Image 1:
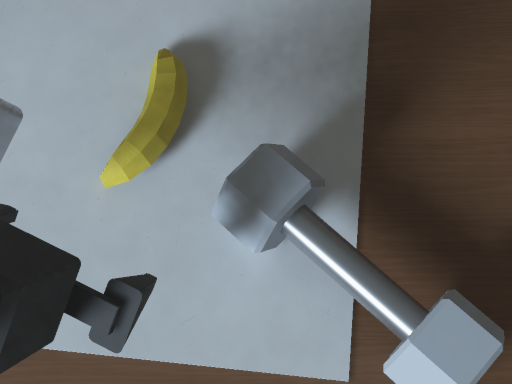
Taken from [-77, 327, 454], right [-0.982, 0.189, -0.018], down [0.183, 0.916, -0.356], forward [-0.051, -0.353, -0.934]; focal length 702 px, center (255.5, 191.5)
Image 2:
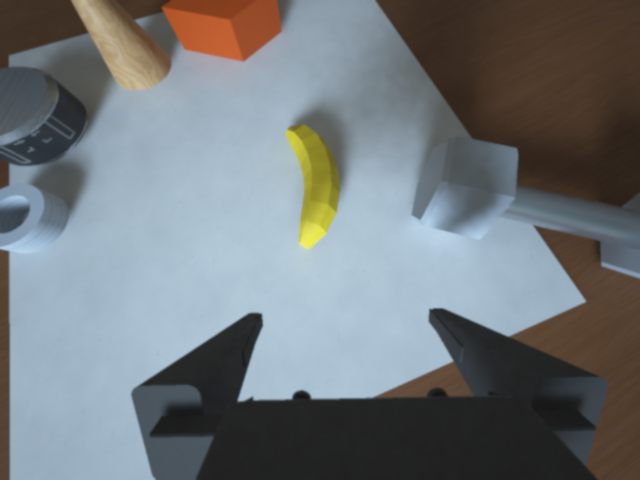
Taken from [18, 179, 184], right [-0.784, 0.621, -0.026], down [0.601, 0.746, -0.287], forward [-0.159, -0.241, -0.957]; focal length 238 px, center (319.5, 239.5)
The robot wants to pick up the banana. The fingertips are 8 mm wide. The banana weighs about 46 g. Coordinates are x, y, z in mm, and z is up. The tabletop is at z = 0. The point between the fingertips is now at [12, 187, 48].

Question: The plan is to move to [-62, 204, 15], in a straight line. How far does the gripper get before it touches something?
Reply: All the way

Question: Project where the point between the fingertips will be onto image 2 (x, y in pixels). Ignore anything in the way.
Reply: [436, 267]

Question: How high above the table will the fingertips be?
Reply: 15 mm

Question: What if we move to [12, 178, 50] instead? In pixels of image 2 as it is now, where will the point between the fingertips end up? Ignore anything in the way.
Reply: [334, 302]
